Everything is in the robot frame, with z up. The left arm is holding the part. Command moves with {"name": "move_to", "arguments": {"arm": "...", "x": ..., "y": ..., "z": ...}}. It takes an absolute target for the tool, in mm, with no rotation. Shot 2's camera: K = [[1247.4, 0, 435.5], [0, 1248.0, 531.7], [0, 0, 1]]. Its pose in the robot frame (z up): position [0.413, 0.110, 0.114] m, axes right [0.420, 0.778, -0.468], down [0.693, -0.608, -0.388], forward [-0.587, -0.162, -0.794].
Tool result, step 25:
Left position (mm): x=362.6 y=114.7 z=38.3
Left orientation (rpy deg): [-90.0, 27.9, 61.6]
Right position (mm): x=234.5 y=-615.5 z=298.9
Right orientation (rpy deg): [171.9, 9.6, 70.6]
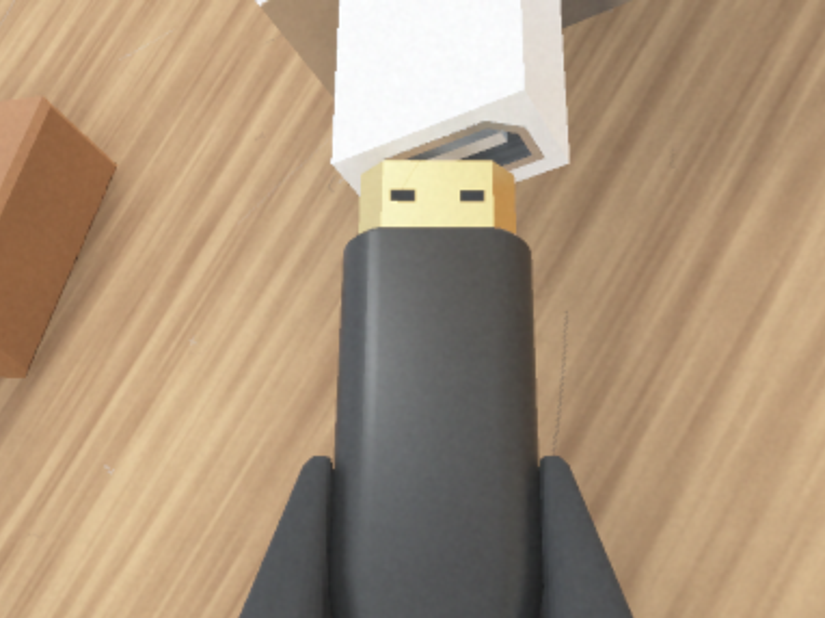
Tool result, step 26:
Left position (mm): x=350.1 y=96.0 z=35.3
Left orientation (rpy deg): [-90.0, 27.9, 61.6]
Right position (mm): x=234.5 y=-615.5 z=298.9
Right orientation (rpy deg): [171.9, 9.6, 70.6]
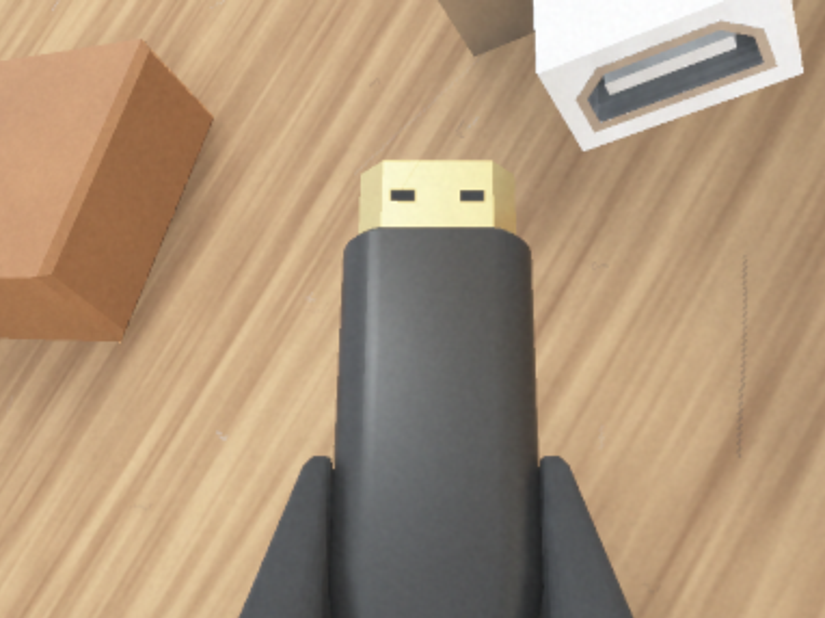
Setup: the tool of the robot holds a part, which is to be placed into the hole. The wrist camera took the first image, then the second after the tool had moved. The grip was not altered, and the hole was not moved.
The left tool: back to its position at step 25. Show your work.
Now at x=350.1 y=96.0 z=35.3
Move by x=12.5 y=18.7 z=3.0
x: 350.1 + 12.5 = 362.6
y: 96.0 + 18.7 = 114.7
z: 35.3 + 3.0 = 38.3
Answer: {"name": "move_to", "arguments": {"arm": "left", "x": 362.6, "y": 114.7, "z": 38.3}}
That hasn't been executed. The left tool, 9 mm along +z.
{"name": "move_to", "arguments": {"arm": "left", "x": 350.1, "y": 96.0, "z": 44.3}}
